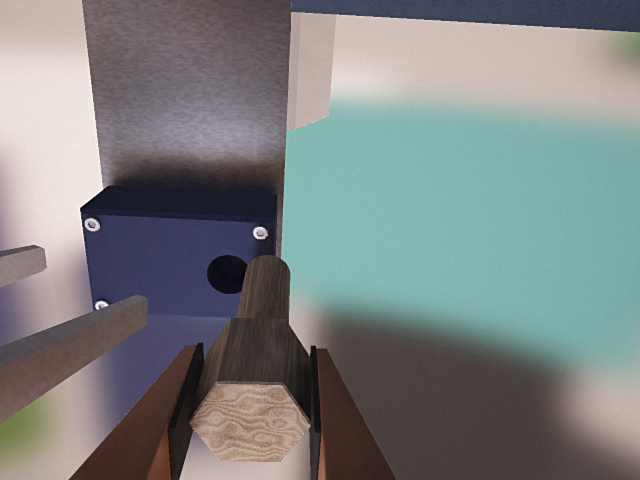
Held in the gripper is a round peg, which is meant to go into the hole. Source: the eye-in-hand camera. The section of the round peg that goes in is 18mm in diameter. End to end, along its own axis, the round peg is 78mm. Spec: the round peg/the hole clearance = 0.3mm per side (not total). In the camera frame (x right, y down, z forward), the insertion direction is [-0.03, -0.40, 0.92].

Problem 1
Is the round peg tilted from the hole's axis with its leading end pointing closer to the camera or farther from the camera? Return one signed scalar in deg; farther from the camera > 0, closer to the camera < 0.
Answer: -2
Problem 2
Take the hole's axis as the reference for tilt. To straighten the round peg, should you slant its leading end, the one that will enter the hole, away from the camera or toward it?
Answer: away
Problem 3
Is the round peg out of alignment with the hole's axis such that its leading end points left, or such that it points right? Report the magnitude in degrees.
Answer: left, 1°
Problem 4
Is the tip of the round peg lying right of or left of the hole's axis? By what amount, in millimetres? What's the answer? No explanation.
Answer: right, 15.7 mm
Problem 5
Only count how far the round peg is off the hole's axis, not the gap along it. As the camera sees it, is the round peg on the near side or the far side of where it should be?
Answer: the near side
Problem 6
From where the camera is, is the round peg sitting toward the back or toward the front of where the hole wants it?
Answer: front
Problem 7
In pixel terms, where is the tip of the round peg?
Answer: [268, 274]
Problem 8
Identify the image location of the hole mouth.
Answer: [228, 274]
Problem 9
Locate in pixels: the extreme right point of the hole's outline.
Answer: [250, 279]
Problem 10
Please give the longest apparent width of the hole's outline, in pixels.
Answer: 44 px
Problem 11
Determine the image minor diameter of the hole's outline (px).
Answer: 39 px
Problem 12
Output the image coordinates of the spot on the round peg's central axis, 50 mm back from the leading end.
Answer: [258, 354]
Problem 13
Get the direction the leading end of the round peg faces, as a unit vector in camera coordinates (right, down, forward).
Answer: [-0.03, -0.44, 0.90]
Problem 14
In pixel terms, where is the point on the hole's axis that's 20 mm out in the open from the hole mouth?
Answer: [221, 298]
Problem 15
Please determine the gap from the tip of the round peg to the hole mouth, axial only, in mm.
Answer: 8.6 mm
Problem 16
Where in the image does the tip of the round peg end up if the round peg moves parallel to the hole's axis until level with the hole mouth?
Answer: [269, 265]
